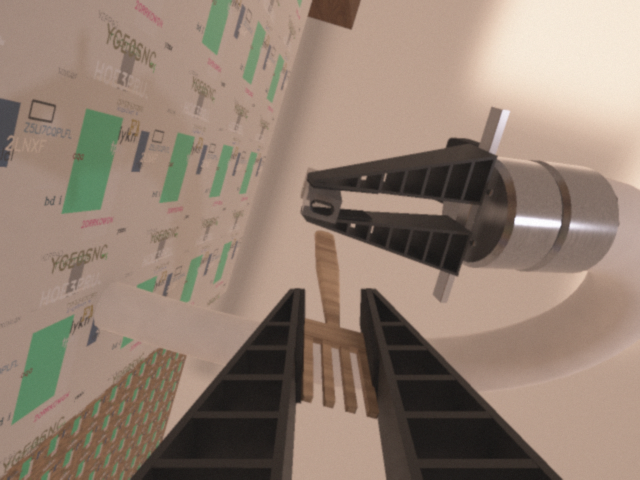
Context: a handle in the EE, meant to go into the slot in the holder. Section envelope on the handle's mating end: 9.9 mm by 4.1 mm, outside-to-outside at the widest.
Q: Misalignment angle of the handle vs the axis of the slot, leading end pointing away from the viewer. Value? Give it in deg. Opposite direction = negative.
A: 2
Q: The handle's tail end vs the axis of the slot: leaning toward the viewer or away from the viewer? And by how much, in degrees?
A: 2 degrees toward
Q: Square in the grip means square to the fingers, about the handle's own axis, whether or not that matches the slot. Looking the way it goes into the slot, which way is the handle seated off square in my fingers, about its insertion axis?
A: Clockwise
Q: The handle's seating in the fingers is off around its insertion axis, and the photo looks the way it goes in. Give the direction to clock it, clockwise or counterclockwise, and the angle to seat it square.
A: counterclockwise, 17°
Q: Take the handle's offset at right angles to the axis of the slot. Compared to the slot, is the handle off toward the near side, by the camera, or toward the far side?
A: Toward the far side, 6.9 mm.
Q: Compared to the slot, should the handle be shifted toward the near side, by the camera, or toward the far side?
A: Toward the near side, 6.9 mm.
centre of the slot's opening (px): (321, 207)
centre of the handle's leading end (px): (324, 233)
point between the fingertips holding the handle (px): (332, 306)
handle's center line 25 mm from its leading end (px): (325, 250)
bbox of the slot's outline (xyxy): [309, 199, 334, 216]
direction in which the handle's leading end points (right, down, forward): [-0.02, -0.31, 0.95]
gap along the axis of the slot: 21.4 mm
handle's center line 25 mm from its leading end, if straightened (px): (325, 252)
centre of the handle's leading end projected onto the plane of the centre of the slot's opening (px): (323, 220)
